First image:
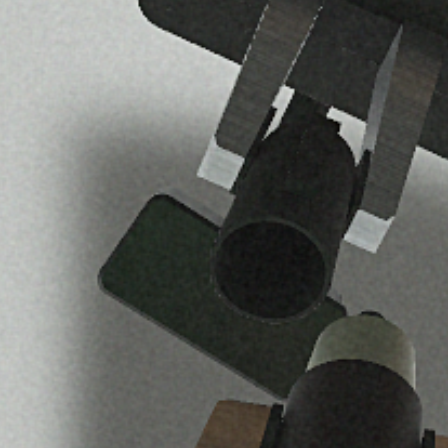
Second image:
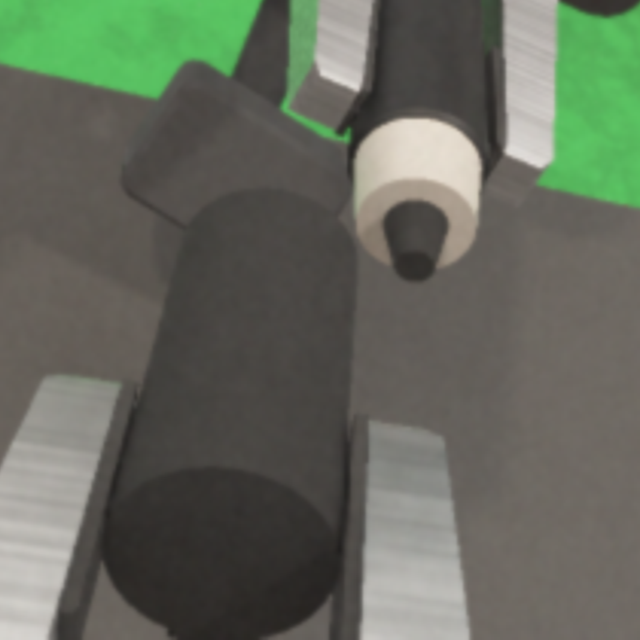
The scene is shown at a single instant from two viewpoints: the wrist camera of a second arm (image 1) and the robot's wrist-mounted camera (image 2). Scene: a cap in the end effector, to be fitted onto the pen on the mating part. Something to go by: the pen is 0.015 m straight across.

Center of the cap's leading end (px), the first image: (270, 270)
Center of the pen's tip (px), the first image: (370, 323)
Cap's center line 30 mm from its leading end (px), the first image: (301, 180)
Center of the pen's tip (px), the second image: (414, 266)
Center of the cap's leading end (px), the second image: (268, 261)
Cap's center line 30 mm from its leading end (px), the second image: (230, 499)
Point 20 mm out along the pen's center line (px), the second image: (409, 417)
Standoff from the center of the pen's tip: 6.3 mm
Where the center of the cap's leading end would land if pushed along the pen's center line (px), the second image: (275, 220)
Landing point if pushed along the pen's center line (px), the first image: (260, 297)

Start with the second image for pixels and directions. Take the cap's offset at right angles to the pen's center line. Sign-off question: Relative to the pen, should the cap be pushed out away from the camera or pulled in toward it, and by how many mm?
Out away from the camera, 4.5 mm

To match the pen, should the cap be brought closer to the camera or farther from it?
Farther

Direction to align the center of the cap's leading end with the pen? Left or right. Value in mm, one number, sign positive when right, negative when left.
15.2

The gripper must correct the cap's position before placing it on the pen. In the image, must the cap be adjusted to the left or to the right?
To the right

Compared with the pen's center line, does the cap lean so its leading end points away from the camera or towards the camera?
Away

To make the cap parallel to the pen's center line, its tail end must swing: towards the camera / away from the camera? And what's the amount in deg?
Away, 5°
